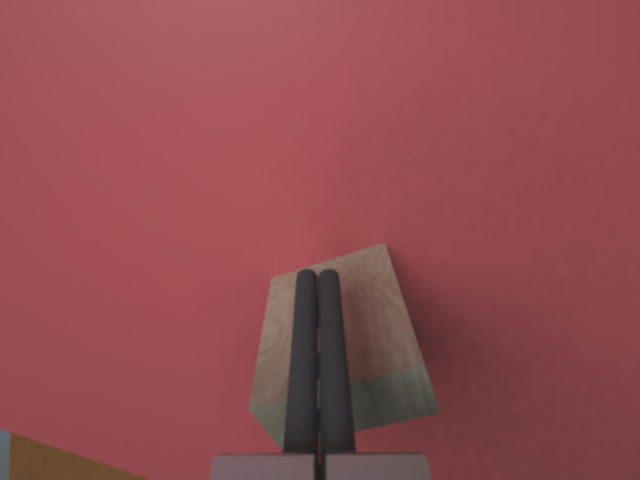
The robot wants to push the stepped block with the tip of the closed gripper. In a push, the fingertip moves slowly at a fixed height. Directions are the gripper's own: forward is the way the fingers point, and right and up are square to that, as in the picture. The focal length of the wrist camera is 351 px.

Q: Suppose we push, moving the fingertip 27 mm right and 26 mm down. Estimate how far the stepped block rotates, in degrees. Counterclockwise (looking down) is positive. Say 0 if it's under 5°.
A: -25

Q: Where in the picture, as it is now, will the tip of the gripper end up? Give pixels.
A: (389, 342)

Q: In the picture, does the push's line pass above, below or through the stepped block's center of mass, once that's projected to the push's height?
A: Above it

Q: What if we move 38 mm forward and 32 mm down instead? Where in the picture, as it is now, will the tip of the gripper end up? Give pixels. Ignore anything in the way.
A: (316, 290)
